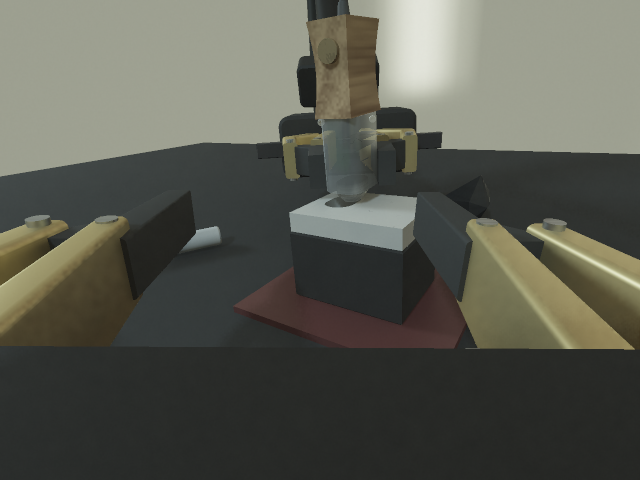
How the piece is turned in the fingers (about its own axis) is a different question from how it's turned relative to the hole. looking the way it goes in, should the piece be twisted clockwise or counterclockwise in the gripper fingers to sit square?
counterclockwise

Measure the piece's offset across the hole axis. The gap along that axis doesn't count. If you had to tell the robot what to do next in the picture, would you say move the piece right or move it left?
I'd say move it left.

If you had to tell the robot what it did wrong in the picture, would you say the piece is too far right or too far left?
I'd say it's too far right.

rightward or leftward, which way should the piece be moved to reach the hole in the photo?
leftward

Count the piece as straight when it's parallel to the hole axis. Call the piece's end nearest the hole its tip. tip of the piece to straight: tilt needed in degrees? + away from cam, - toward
-3.1°
